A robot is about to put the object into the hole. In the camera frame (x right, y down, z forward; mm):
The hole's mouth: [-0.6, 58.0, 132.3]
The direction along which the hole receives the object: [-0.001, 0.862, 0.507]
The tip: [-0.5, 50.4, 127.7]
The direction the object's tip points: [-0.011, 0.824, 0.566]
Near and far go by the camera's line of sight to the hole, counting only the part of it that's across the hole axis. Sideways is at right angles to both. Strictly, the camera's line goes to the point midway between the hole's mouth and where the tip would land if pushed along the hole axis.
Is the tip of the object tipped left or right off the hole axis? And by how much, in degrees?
0.6 deg left
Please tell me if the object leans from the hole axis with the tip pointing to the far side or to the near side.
Far side
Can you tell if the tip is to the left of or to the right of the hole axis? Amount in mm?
0.0 mm
